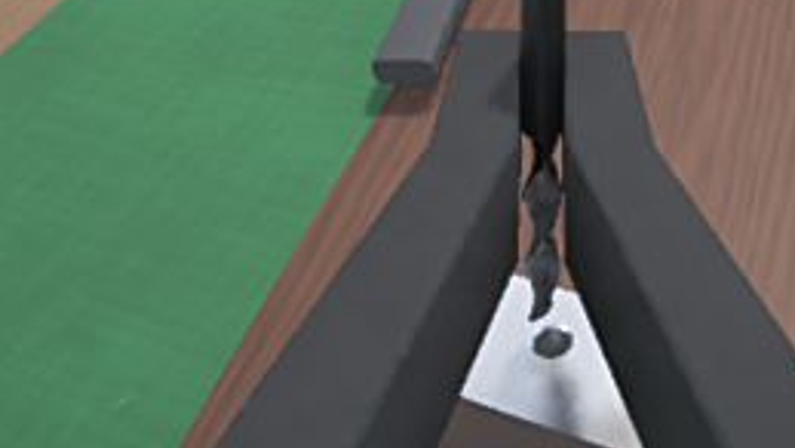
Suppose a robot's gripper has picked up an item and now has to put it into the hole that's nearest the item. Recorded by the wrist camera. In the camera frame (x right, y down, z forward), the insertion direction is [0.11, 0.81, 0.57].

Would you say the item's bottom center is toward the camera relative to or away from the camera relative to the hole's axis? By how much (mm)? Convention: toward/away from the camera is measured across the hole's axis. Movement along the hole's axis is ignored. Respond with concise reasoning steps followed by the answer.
Bottom at (540, 310), hole at (552, 341)
Gap along the axis ≈ 5.5 mm
Pushed straight in, it lands at (544, 332)
Its miss has a component of 10.3 px away from the camera
Scale that way ≈ 4.71 px/mm
Offset = 10.3 / 4.71 = 2.2 mm
Answer: 2.2 mm away

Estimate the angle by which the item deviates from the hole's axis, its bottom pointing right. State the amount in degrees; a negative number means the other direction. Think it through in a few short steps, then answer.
Bottom at (540, 310)
50 mm back along its center line: (542, 48)
If it were straight, that would be at (494, 53)
The difference has a component of 48.5 px right
At about 7.81 px/mm, that's 48.5 / 7.81 = 6.2 mm
Its top leans asin(6.2 / 50) = 7° that way, so its bottom points left
Answer: -7
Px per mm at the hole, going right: 6.2
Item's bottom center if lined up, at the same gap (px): (548, 319)
